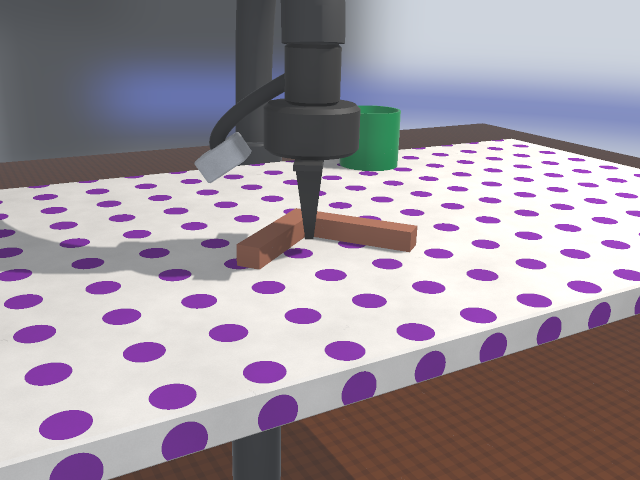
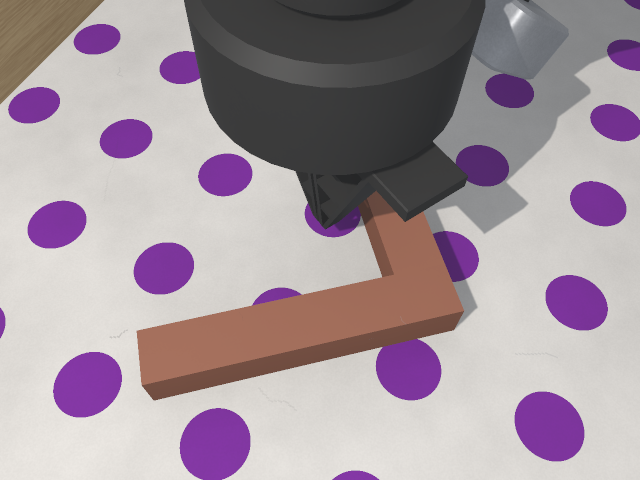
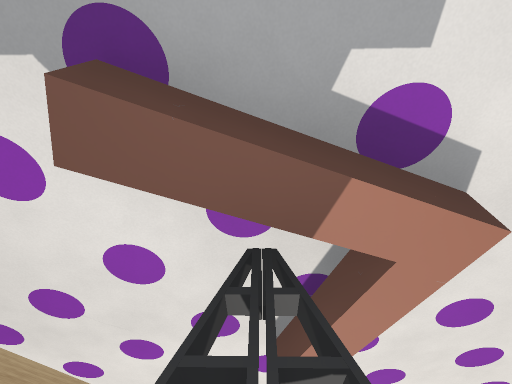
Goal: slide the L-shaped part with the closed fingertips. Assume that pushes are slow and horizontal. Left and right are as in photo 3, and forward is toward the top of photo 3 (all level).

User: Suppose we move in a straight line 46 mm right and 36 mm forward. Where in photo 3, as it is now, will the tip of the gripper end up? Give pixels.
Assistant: (431, 167)

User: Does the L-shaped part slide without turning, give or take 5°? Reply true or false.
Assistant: false
